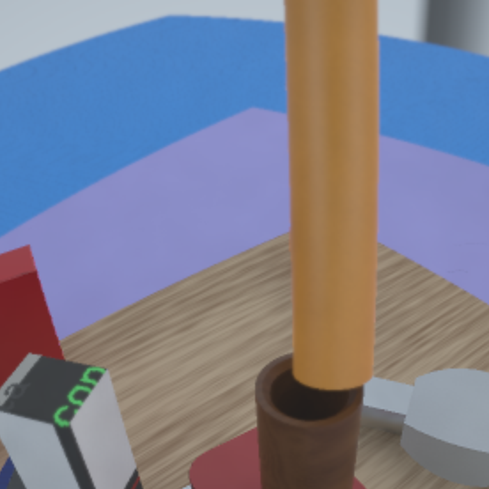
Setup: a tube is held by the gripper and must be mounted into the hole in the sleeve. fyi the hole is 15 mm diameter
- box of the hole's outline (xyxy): [269, 360, 349, 415]
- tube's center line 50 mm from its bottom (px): (332, 89)
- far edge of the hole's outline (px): (311, 360)
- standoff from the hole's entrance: 3.4 mm
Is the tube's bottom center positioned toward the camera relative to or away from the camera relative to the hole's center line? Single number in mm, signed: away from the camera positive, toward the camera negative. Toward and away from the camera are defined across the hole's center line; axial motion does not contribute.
0.6
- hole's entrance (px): (309, 386)
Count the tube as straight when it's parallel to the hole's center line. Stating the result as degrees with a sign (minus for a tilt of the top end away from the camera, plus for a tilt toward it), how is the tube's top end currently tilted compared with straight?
-18°
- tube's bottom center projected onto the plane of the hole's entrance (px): (332, 385)
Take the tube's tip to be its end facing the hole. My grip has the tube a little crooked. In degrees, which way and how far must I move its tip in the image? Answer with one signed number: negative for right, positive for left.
2°
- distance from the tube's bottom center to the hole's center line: 4.3 mm
